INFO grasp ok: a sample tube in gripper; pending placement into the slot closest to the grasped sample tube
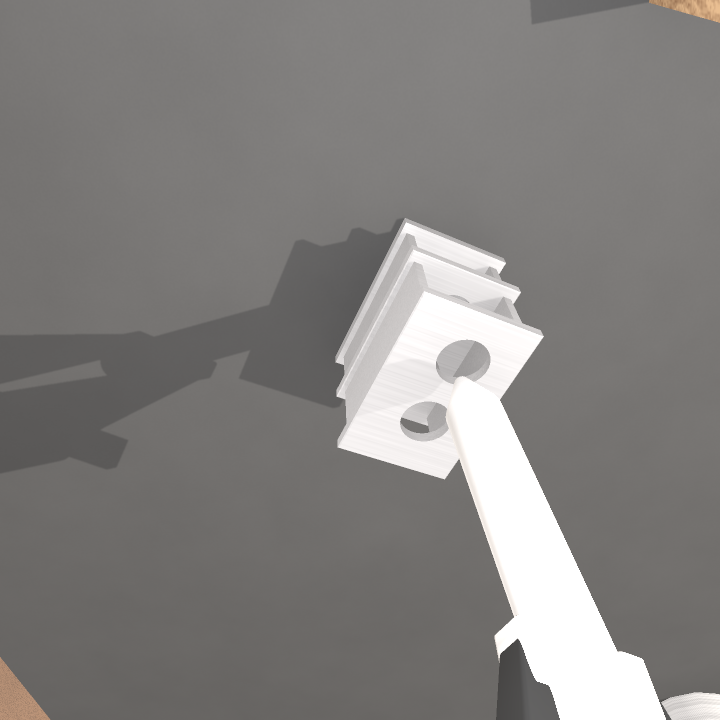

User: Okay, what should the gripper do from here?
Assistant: Tilt the sample tube's back end 3.8° to the left and 2.7° toward the viewer, pivoting on its tip. Move the sample tube 2.2 mm to the right and 1.8 mm toward the viewer. Then push it straight in.
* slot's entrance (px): (463, 362)
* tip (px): (461, 381)
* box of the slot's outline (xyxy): [435, 339, 490, 384]
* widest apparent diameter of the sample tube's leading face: 14 px
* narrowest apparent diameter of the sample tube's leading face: 10 px
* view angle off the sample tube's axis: 40.6°
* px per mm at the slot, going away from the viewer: 2.6
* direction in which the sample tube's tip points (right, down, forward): [-0.12, -0.58, 0.81]
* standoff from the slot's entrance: 6.4 mm
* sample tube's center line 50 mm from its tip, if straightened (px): (497, 505)
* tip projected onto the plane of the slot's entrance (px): (457, 369)
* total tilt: 4.7°
